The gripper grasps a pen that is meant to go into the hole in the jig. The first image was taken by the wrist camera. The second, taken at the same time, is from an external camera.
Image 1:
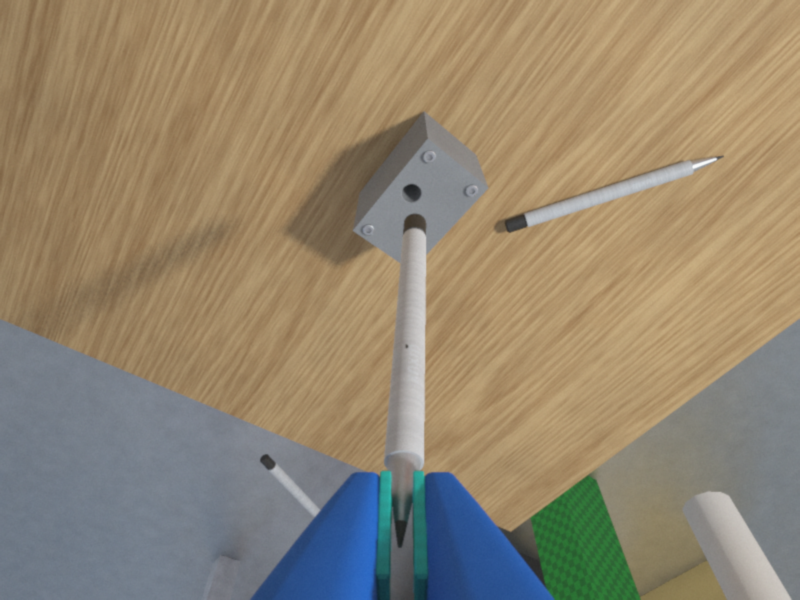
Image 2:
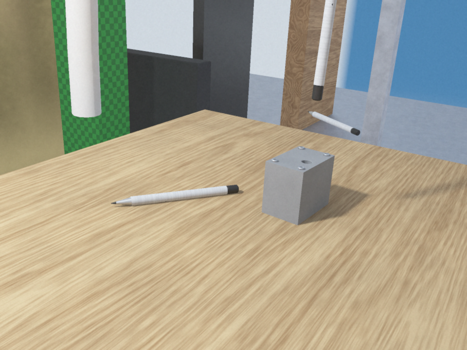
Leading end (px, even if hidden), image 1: (415, 222)
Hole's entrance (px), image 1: (411, 193)
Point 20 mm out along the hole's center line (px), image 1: (412, 211)
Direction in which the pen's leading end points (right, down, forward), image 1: [0.04, -0.60, 0.80]
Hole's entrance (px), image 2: (306, 161)
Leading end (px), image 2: (316, 100)
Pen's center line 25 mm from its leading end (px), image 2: (321, 67)
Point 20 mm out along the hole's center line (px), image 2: (309, 139)
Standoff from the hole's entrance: 56.0 mm
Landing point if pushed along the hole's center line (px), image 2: (308, 166)
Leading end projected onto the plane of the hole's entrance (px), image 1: (412, 168)
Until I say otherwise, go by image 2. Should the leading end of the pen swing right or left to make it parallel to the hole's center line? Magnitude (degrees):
2° right
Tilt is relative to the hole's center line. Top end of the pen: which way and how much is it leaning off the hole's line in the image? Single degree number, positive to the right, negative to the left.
2°
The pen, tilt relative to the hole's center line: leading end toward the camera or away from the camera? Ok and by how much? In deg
4° toward
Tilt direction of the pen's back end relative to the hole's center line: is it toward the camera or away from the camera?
Away
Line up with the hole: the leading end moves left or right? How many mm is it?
2.1 mm left
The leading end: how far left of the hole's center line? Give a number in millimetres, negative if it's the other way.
-2.1
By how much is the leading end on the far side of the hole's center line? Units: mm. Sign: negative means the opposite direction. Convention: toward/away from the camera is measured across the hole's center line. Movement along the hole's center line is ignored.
-11.7
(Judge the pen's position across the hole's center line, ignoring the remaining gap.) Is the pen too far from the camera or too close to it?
Too close to the camera, by 11.7 mm.
